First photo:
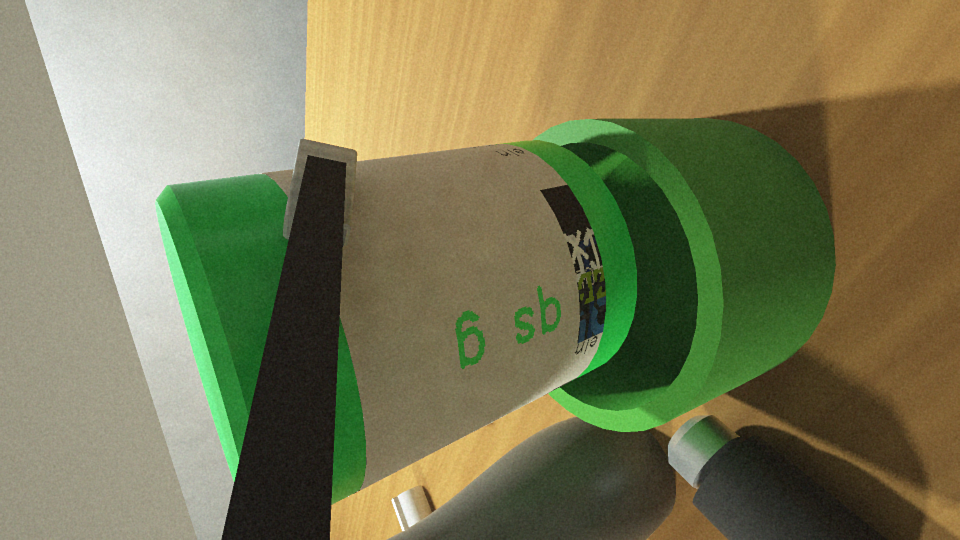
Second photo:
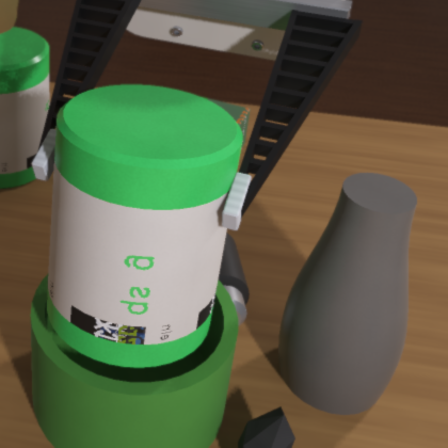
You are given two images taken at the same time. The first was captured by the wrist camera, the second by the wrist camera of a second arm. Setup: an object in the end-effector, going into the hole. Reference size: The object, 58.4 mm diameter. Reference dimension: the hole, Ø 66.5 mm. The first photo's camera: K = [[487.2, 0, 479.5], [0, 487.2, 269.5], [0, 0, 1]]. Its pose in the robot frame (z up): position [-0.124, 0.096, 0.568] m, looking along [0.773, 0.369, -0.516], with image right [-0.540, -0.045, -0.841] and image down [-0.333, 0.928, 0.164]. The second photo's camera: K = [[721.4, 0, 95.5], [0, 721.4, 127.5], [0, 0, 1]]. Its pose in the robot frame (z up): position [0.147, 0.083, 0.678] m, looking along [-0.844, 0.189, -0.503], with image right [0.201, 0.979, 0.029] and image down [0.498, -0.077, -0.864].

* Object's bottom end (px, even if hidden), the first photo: (544, 258)
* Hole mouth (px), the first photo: (577, 279)
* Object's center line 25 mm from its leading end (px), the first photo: (462, 284)
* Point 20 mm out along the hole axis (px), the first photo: (513, 294)
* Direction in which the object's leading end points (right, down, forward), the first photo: [0.80, -0.24, 0.55]
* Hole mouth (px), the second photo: (134, 310)
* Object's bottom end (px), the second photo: (127, 312)
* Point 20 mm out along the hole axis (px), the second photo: (137, 269)
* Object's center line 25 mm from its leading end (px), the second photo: (134, 254)
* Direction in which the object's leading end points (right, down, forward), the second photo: [-0.07, 0.90, 0.43]
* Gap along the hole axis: 6.0 mm
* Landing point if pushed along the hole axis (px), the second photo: (126, 324)
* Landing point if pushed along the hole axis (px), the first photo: (562, 255)
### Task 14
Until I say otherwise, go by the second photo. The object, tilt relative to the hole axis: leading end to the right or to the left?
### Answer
Left
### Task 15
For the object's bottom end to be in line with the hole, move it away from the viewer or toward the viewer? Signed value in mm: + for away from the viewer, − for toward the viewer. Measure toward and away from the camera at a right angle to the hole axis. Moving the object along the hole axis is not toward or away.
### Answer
+7.2
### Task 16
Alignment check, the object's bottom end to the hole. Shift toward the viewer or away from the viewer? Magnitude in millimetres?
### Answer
7.2 mm away
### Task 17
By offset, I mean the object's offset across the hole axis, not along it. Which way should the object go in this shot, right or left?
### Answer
It should go right.
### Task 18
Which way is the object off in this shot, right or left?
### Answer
It's off to the left.
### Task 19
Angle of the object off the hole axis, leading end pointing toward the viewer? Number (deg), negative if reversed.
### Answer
+5
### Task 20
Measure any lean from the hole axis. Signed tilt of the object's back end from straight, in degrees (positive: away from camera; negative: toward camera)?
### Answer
+5°
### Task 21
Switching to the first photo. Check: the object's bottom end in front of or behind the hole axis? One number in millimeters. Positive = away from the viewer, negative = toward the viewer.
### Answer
+3.6
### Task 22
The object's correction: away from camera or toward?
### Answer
Toward the camera.
